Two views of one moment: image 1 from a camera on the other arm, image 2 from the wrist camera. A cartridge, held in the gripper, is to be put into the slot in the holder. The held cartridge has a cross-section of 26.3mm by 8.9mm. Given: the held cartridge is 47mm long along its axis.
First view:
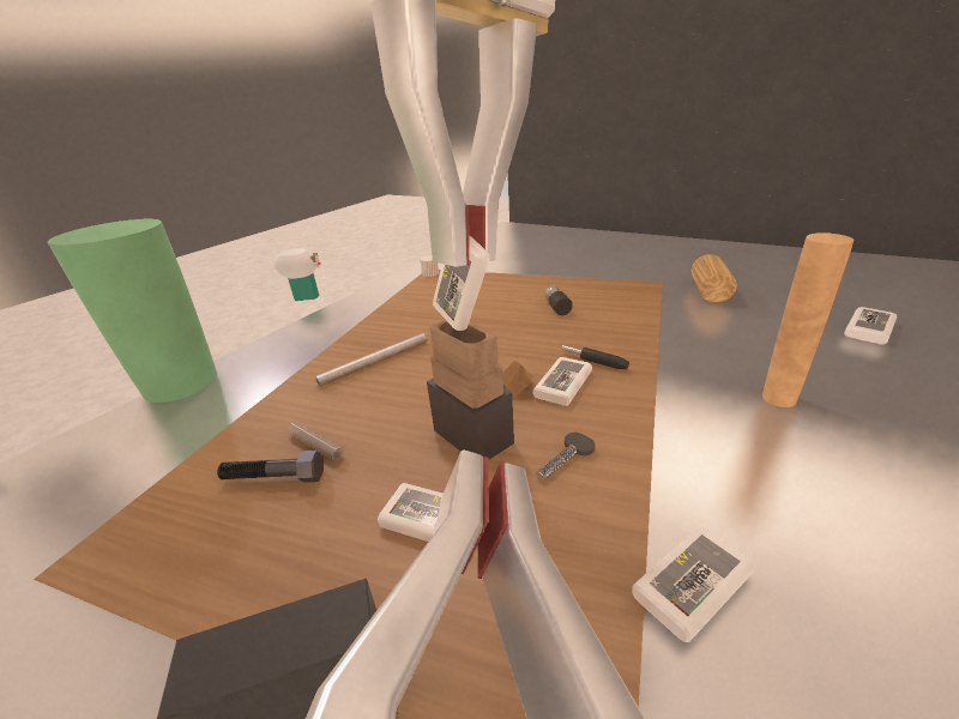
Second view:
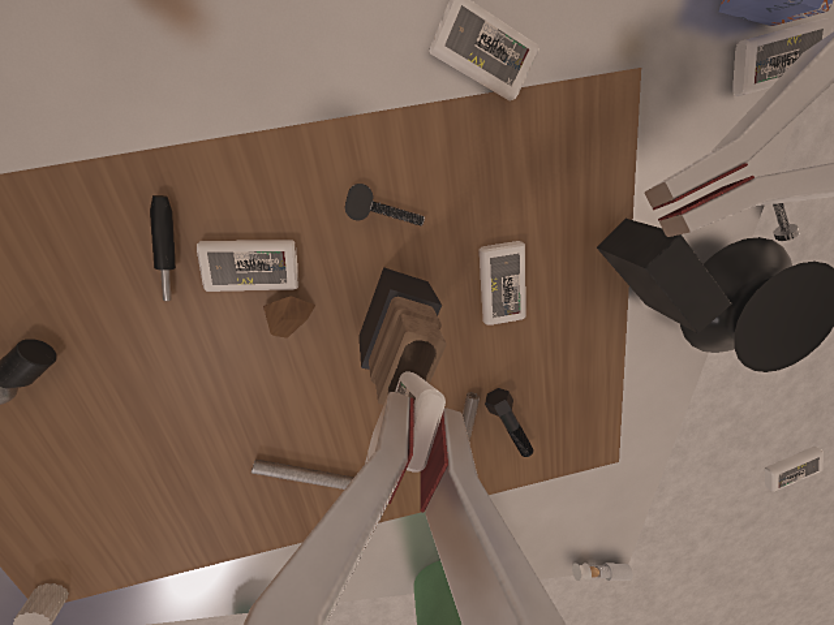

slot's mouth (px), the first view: (462, 331)
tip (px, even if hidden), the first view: (449, 316)
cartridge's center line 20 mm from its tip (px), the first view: (457, 287)
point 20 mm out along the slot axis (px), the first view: (458, 296)
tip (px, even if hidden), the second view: (402, 401)
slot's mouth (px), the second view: (411, 373)
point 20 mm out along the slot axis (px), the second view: (419, 400)
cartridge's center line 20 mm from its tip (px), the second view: (409, 412)
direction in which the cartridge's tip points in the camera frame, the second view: [-0.17, 0.01, 0.98]
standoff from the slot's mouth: 4.7 mm
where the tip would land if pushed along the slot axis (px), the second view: (401, 395)
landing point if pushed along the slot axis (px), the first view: (450, 324)
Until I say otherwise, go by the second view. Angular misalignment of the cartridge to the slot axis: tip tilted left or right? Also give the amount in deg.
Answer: 6.1° left
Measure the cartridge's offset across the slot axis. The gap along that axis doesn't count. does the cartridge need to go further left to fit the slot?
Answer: no
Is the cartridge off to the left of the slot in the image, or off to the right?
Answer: It's off to the left.
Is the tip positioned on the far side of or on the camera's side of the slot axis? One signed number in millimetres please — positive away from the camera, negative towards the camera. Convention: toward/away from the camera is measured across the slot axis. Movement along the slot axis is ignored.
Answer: 9.5
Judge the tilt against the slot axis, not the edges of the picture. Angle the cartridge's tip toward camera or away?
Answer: toward
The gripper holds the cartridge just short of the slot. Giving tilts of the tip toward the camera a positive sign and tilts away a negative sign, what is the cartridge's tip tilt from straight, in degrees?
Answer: -22.5°
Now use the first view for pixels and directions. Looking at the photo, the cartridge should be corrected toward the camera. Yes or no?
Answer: Yes
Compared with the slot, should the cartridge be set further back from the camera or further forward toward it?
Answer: Further forward
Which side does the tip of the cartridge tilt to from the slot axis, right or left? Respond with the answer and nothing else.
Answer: left
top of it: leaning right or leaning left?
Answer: right
